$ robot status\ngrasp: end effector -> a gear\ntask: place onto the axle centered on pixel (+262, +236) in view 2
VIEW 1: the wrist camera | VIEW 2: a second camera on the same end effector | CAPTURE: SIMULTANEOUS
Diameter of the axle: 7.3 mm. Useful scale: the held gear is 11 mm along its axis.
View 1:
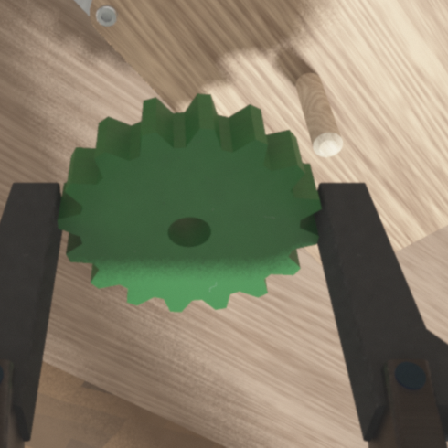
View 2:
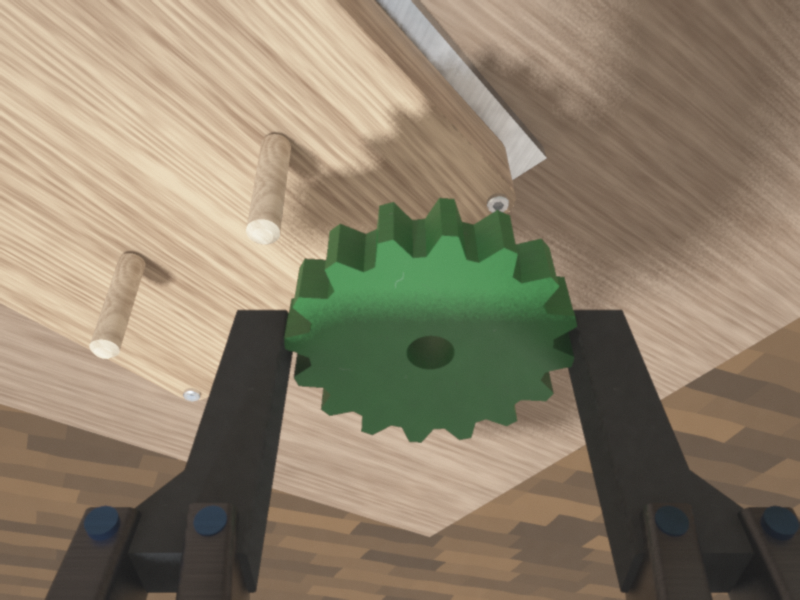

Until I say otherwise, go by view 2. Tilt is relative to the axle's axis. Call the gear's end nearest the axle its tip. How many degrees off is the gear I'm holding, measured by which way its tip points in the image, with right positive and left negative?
2°

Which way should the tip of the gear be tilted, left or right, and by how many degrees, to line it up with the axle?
Left, 2 degrees

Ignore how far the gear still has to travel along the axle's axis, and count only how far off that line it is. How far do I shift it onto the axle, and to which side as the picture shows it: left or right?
34.5 mm to the left

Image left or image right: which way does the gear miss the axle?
Image right

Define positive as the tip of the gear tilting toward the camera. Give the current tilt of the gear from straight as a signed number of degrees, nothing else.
-6

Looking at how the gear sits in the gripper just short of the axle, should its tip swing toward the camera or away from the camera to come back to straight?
Its tip should swing 6° toward the camera.

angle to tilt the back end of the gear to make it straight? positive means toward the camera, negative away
-6°
